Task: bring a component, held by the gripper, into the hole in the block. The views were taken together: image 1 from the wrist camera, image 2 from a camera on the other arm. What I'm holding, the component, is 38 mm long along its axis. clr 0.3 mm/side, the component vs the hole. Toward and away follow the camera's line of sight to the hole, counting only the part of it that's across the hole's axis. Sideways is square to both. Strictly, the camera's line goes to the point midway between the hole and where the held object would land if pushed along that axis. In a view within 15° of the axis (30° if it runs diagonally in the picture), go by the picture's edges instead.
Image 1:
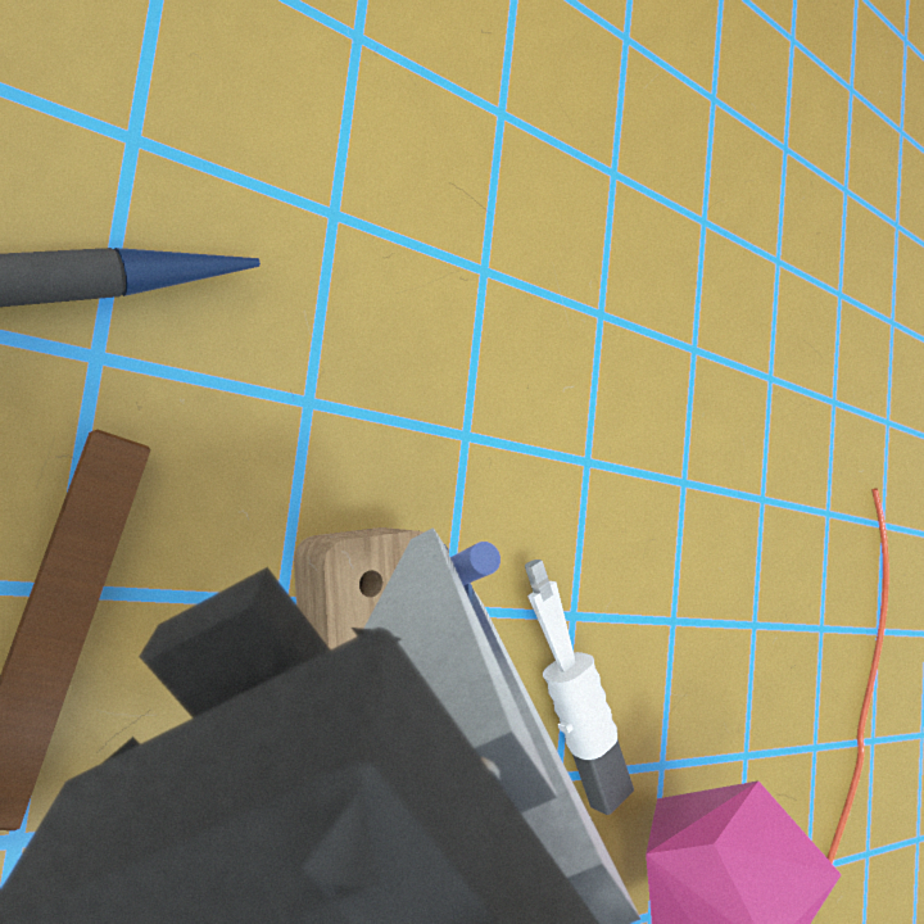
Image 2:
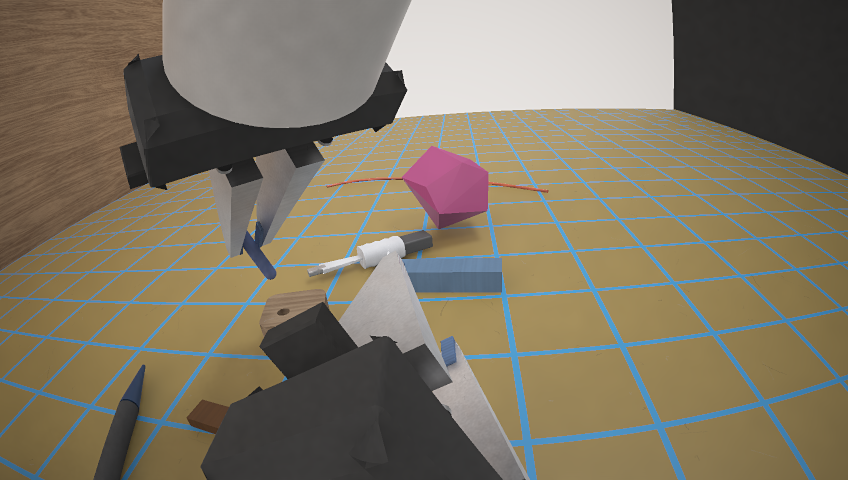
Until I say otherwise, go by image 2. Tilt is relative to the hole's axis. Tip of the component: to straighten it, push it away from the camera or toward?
Toward
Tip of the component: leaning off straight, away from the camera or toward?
Away
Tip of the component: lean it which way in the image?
Left
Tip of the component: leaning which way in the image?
Right
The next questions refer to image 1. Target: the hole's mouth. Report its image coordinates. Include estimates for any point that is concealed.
(371, 583)
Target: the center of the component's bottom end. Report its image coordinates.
(413, 591)
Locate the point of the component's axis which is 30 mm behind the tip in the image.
(467, 566)
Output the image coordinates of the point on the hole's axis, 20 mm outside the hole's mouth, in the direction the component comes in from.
(415, 593)
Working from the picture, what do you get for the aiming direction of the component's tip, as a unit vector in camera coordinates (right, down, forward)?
[-0.38, 0.31, 0.87]
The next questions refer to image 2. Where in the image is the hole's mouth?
(283, 311)
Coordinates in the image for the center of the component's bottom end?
(273, 277)
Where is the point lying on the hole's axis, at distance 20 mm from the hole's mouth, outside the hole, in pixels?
(273, 276)
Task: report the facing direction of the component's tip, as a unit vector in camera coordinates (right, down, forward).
[0.35, 0.75, 0.56]
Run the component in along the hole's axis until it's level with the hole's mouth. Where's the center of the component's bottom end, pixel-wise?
(283, 311)
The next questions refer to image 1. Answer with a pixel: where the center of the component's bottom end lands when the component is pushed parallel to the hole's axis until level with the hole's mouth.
(371, 582)
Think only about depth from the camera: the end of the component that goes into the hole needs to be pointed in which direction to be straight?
Toward the camera
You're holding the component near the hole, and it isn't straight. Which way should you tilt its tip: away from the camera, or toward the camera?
toward
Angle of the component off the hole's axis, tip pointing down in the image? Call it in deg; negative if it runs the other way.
+13
